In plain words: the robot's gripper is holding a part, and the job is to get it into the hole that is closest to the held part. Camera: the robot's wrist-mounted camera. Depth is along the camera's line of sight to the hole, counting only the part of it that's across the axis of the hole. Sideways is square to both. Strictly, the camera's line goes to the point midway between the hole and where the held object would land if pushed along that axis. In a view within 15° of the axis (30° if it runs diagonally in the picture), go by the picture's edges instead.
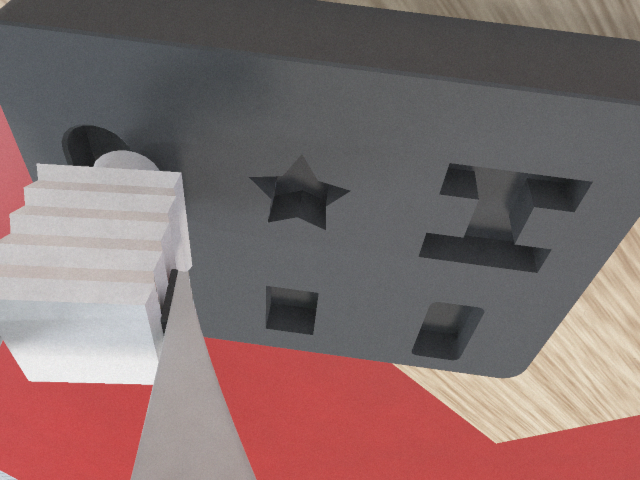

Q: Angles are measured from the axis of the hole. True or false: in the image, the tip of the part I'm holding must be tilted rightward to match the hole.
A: True
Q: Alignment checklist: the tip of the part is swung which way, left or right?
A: left
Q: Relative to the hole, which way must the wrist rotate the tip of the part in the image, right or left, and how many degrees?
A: Right, 7 degrees
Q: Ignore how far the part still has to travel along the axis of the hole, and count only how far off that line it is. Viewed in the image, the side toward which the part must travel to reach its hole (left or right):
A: Left
